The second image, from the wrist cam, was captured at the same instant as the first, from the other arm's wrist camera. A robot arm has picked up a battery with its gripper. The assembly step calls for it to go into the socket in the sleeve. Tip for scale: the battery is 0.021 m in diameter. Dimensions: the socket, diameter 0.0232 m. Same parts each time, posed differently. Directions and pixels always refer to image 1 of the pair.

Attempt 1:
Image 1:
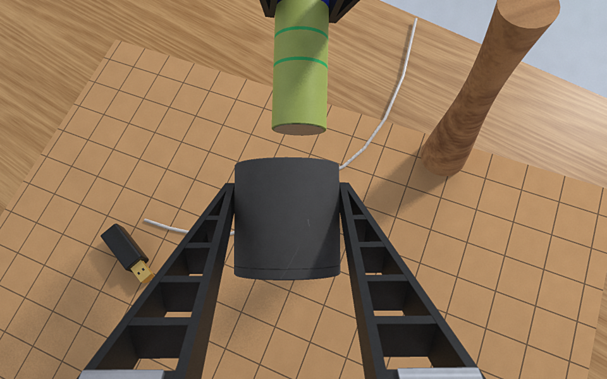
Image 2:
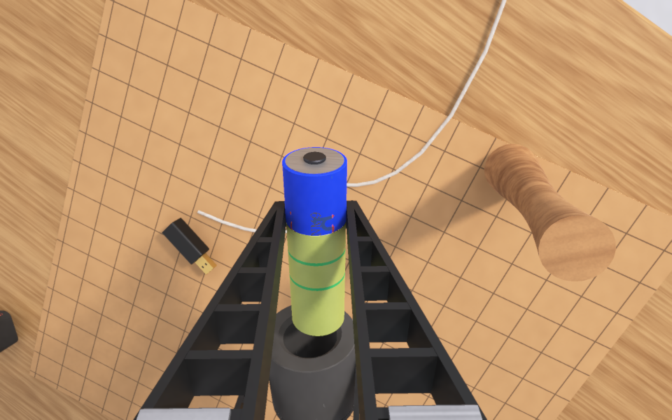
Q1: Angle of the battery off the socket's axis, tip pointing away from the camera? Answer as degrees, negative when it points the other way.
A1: 0
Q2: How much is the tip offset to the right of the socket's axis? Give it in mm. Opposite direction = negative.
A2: 4.6
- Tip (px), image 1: x=298, y=130
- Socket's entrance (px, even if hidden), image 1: x=287, y=165
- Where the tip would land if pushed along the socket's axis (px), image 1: x=299, y=164

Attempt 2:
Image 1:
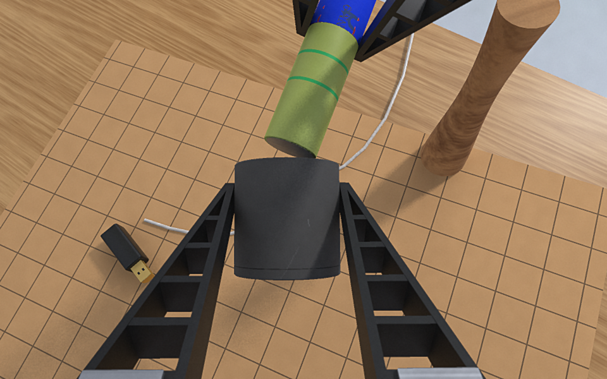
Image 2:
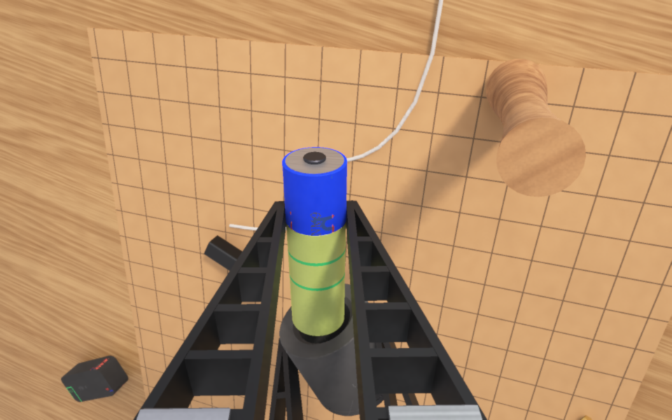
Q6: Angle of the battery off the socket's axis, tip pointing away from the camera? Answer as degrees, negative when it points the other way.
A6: -4
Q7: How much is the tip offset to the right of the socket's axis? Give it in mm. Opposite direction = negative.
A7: 1.0
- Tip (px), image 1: x=289, y=149
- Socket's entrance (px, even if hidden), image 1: x=287, y=165
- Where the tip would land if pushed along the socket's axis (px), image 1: x=289, y=163

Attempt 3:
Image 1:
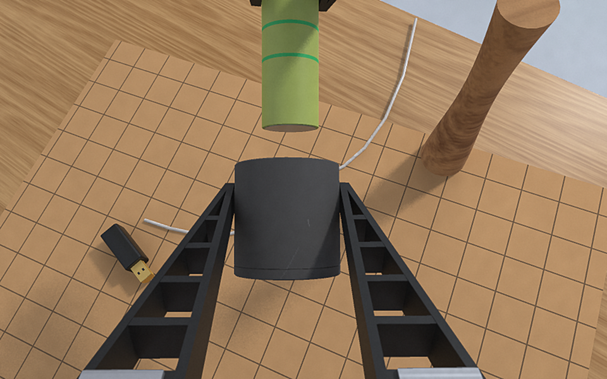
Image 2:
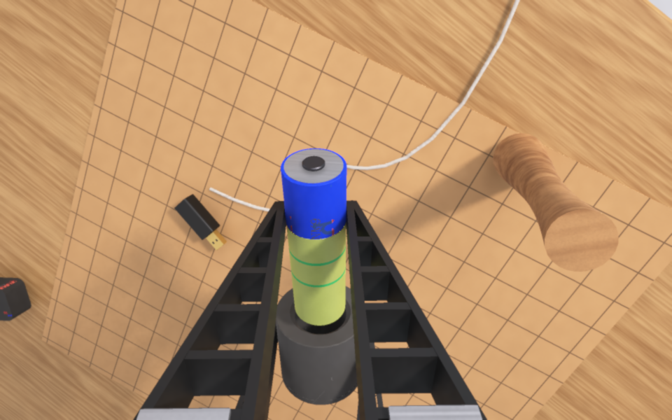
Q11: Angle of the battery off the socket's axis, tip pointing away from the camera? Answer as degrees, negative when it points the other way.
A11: 5
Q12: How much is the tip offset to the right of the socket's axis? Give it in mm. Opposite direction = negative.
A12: 1.3
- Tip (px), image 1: x=290, y=128
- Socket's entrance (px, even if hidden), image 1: x=287, y=165
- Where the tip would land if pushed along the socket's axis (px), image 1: x=290, y=162

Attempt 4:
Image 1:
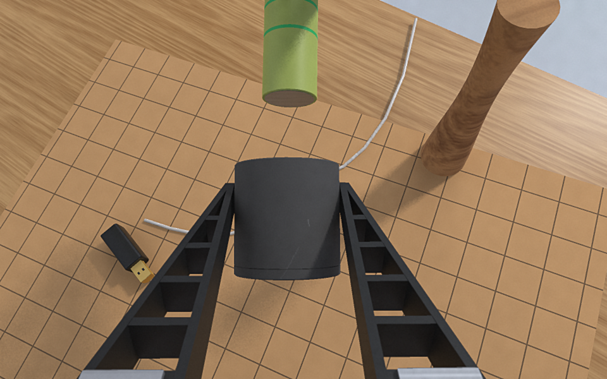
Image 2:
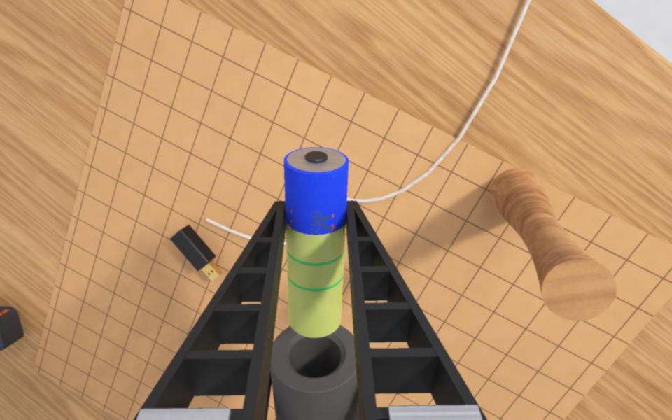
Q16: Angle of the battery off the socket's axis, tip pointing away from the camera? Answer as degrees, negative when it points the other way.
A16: -2
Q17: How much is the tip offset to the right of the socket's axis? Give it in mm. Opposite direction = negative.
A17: 1.0
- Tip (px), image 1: x=289, y=99
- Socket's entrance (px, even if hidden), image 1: x=287, y=165
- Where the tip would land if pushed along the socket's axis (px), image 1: x=289, y=164

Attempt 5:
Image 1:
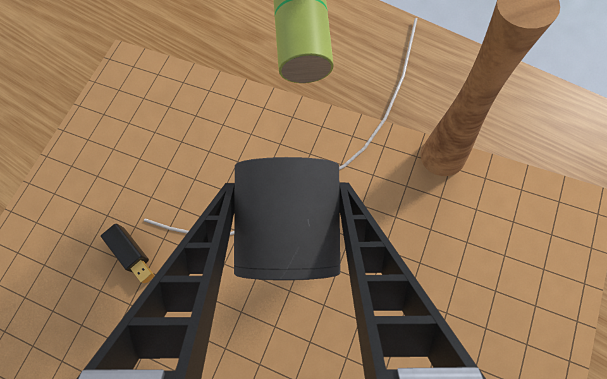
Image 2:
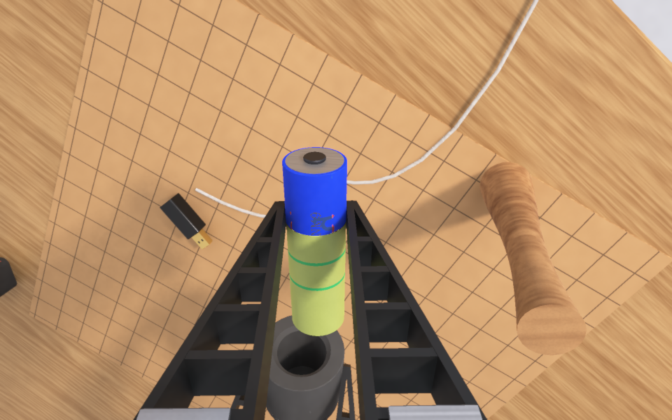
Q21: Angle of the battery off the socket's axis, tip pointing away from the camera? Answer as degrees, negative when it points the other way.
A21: -10
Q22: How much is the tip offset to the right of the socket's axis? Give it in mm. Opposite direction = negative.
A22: 7.5
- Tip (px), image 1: x=306, y=70
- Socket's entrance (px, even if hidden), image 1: x=287, y=165
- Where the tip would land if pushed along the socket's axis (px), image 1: x=306, y=163

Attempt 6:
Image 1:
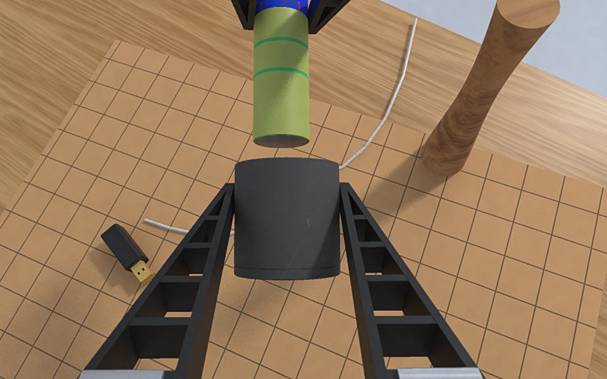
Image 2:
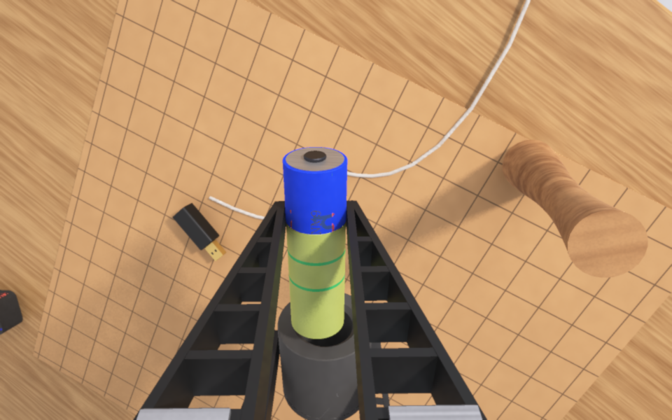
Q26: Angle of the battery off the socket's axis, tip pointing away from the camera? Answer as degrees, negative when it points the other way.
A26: -2
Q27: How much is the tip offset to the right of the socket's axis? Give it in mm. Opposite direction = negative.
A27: -2.2
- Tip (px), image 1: x=281, y=142
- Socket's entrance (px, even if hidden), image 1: x=287, y=165
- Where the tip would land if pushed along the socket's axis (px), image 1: x=281, y=162
